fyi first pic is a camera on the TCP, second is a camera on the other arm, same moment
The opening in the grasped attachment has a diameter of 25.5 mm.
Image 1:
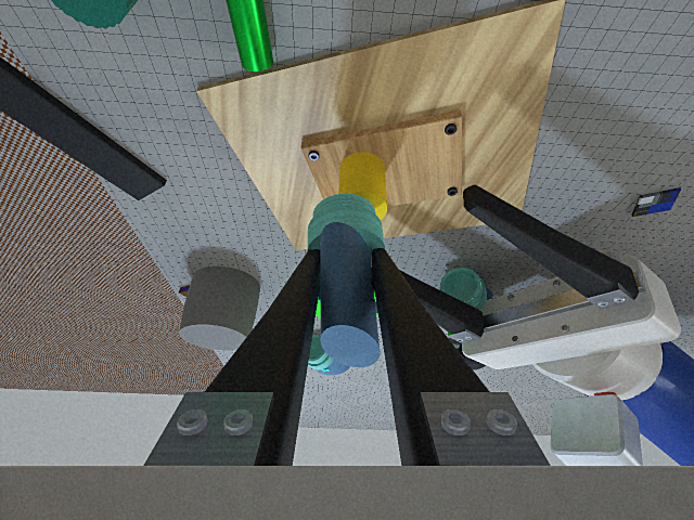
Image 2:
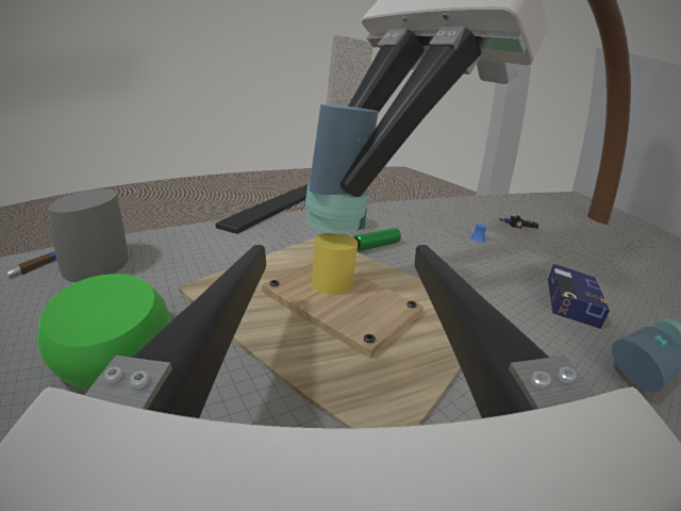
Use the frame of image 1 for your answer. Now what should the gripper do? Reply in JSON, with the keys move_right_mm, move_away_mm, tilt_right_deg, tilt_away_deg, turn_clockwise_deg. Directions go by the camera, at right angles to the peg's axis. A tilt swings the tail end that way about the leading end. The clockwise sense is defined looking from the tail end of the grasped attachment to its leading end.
{"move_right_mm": 9.1, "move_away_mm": 3.3, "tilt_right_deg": -4, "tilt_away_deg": 1, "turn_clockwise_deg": 0}
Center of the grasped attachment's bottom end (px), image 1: [344, 216]
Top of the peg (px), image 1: [362, 209]
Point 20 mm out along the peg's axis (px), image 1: [362, 240]
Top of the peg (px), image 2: [336, 240]
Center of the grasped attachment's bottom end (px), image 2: [333, 223]
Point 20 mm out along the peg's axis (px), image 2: [339, 208]
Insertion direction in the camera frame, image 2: [-0.10, 0.90, 0.43]
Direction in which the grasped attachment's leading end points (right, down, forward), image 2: [-0.15, 0.87, 0.46]
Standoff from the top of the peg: 7.3 mm
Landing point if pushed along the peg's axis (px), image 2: [331, 234]
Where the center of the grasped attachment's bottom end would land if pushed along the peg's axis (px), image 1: [344, 204]
